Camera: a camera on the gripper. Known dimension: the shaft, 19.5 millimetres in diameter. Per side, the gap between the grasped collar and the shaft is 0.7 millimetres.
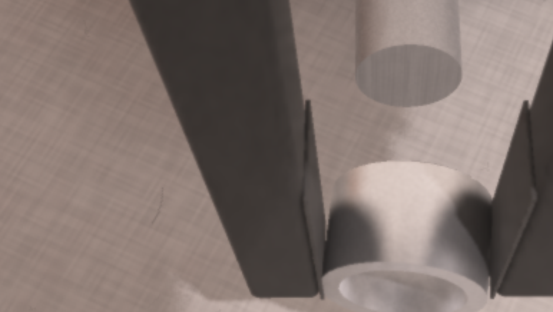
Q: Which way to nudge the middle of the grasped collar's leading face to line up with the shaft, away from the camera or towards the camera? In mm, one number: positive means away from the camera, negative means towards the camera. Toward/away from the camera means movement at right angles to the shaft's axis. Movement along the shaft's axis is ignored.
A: 2.5
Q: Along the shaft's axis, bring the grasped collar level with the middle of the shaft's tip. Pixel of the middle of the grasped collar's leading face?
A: (409, 69)
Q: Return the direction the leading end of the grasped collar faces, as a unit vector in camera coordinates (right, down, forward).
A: [0.10, -0.93, 0.34]
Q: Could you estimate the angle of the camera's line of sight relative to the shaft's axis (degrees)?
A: 55.6
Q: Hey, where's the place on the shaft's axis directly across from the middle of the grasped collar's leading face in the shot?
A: (411, 206)
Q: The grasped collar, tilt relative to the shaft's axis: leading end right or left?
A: Right
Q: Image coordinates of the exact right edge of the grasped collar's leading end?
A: (492, 205)
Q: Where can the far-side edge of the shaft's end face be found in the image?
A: (409, 107)
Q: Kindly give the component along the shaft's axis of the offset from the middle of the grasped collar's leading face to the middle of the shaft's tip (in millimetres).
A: 25.8
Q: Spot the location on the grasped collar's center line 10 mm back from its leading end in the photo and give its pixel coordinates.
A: (407, 254)
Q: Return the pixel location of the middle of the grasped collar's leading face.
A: (412, 199)
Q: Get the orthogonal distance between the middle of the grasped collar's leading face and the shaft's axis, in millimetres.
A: 2.5
